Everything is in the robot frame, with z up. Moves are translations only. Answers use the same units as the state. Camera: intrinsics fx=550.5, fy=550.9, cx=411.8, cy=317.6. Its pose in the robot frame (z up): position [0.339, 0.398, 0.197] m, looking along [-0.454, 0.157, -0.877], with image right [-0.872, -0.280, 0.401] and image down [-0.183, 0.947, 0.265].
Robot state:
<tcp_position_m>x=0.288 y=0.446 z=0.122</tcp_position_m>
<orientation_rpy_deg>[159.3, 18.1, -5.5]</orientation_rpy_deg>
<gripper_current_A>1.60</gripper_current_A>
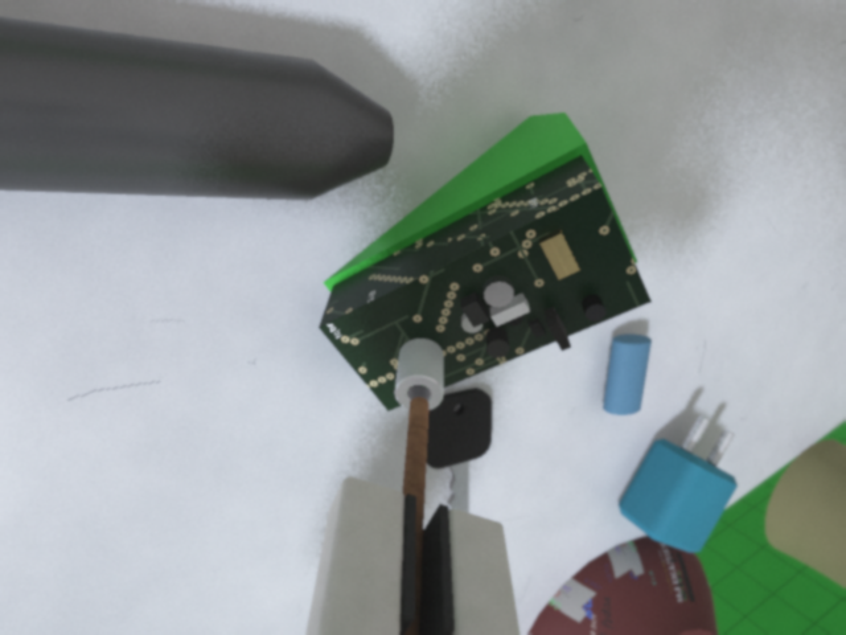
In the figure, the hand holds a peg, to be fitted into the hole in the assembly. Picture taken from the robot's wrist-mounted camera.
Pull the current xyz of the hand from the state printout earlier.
x=0.288 y=0.446 z=0.122
